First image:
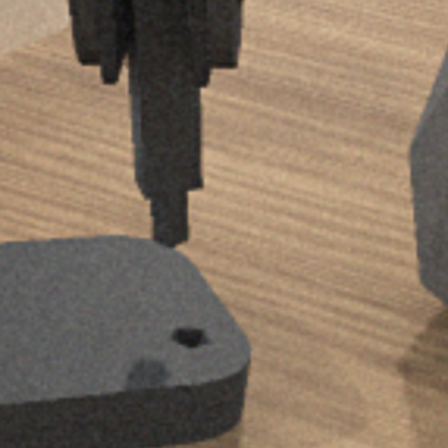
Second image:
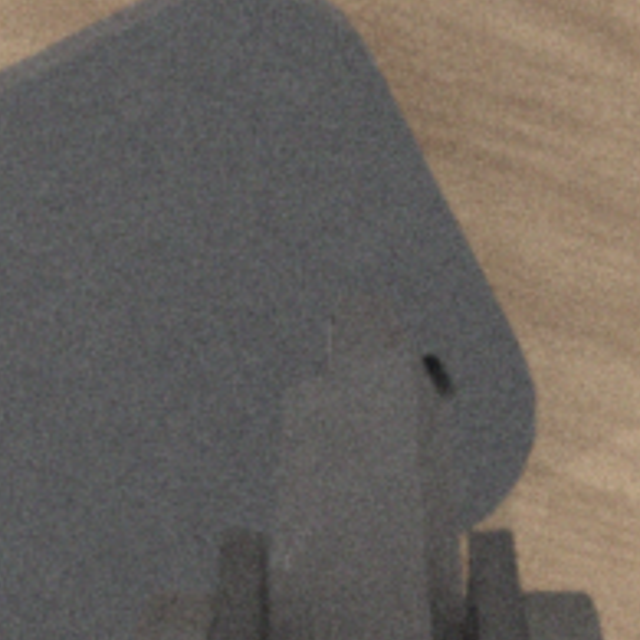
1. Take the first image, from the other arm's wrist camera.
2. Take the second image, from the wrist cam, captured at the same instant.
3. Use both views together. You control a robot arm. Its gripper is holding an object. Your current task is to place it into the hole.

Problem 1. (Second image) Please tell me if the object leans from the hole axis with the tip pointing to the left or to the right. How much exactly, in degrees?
Right, 8°
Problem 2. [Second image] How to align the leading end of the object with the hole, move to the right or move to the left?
Right
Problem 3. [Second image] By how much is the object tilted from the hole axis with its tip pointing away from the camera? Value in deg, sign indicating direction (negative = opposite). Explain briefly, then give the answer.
If it were straight, the object would be seen about 23° from end-on
It's seen about 32° from end-on
Its back end leans 32 - 23 = 9° further from the camera, so its tip points nearer to the camera
Answer: -9
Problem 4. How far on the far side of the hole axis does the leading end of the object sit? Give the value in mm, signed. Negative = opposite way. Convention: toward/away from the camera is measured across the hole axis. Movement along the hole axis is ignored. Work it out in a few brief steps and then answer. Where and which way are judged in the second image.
The second image: tip at (364, 322), hole at (417, 390)
The first image: tip at (171, 238), hole at (190, 337)
Let g be the gap along the axis, d the offset away from the second image's camera, and s the offset to the right in the second image
s ≈ -2.3 mm
In the second image it looks -5.5 mm out along the axis: 0.44 g + 0.9 d + 0.02 s = -5.5
In the first image it looks 14.6 mm out along the axis: 0.88 g - 0.47 d + 0.1 s = 14.6
Solving: g = 10.8 mm, d = -11.3 mm
Answer: -11.3
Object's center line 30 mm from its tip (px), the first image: (163, 50)
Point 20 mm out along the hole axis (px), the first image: (203, 213)
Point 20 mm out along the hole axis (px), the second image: (460, 523)
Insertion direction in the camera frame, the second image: [-0.08, -0.21, 0.98]
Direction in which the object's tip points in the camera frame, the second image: [0.02, -0.37, 0.93]
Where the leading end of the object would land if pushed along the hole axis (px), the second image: (350, 267)
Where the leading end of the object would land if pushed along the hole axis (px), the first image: (165, 301)
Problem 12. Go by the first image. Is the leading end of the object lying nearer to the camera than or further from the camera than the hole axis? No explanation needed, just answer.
Further
